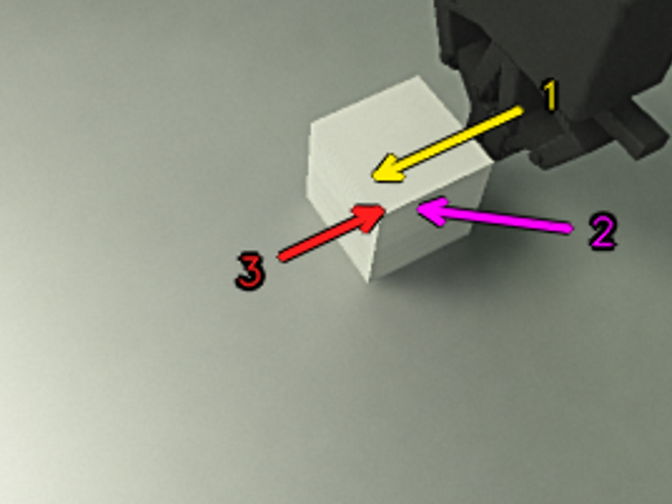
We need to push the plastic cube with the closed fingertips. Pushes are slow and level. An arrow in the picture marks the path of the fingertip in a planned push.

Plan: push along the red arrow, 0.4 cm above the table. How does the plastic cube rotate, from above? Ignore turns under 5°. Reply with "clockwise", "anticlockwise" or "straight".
straight
